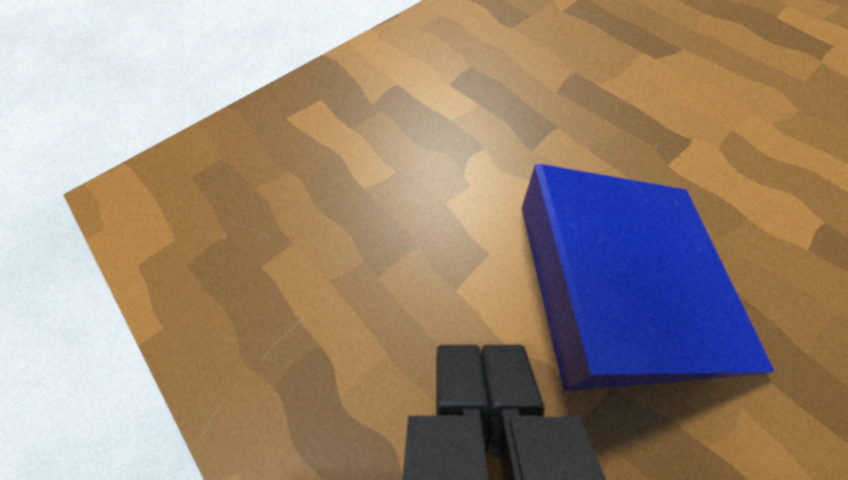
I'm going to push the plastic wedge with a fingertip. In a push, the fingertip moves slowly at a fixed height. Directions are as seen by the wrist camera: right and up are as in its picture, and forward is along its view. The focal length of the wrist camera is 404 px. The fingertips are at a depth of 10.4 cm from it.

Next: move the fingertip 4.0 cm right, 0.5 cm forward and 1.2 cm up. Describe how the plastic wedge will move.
It slides, and turns counterclockwise by about 30° (seen from above).

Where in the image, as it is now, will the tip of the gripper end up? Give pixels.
(624, 316)

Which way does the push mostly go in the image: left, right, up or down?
right

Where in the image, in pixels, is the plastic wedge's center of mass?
(616, 272)
